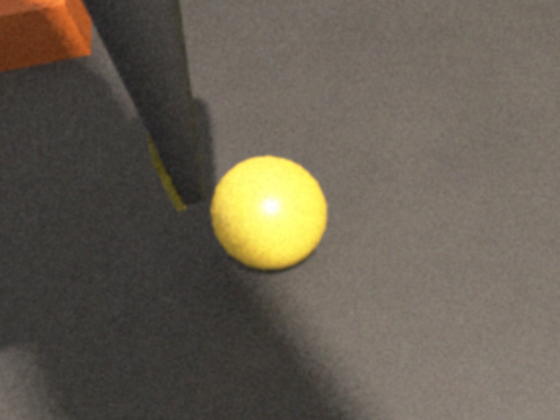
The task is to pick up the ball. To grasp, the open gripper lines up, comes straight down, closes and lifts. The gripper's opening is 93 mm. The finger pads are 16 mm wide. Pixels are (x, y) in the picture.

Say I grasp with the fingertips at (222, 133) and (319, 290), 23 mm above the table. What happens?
It's held firmly, and lifts cleanly.
